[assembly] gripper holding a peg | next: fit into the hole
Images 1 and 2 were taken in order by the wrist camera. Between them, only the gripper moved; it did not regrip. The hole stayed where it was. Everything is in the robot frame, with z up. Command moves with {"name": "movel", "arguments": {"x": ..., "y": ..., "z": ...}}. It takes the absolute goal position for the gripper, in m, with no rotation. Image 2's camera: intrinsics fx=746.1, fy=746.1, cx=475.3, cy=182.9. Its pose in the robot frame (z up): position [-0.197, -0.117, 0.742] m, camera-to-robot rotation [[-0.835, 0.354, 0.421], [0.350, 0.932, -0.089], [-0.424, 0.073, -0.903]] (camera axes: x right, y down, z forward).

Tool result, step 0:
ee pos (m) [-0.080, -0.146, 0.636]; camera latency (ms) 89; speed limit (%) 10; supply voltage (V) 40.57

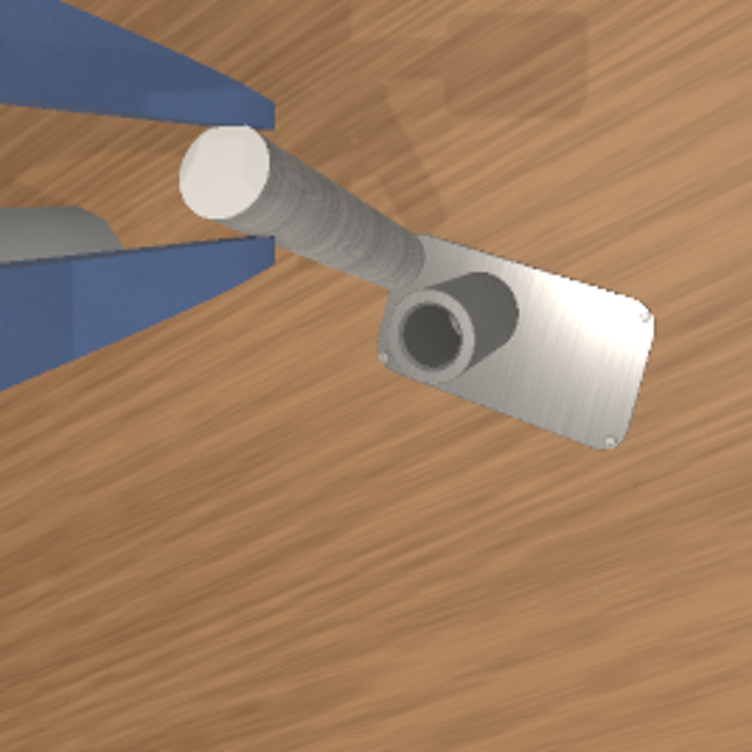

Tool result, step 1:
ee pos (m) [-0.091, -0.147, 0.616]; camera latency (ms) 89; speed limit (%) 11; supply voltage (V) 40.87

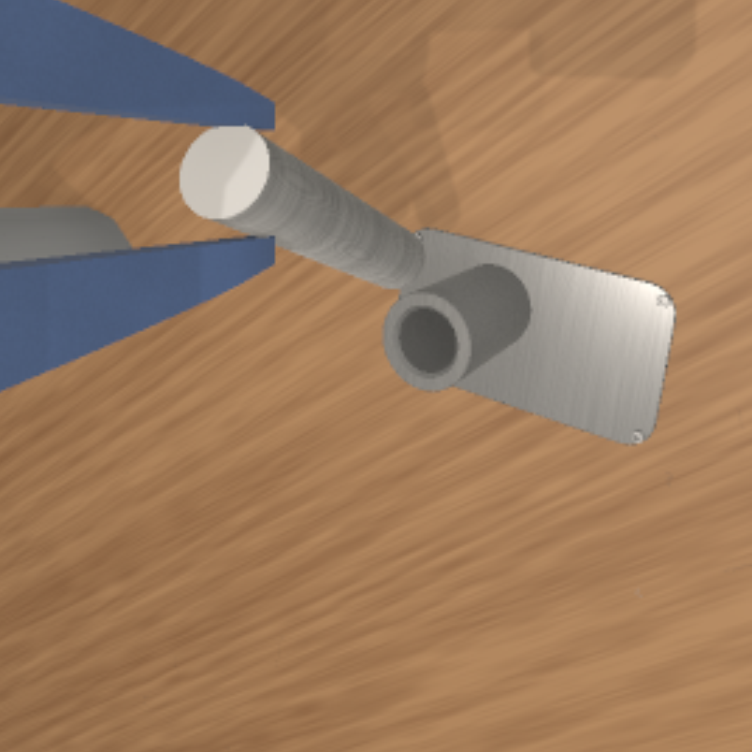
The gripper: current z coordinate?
0.616
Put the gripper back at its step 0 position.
{"name": "movel", "arguments": {"x": -0.080, "y": -0.146, "z": 0.636}}
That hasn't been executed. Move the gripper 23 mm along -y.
{"name": "movel", "arguments": {"x": -0.091, "y": -0.170, "z": 0.616}}
